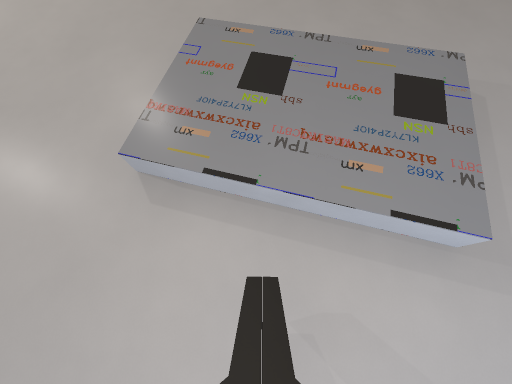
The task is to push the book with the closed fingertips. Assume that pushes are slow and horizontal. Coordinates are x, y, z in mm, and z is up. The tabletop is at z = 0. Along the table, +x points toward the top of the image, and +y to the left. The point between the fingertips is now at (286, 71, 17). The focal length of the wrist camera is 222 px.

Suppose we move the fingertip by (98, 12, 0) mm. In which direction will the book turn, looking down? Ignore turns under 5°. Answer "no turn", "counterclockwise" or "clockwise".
clockwise

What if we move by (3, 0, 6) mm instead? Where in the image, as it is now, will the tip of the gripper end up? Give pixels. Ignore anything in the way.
(262, 284)

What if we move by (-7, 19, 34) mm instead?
(207, 312)

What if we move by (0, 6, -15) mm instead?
(250, 290)

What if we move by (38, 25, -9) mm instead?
(220, 222)
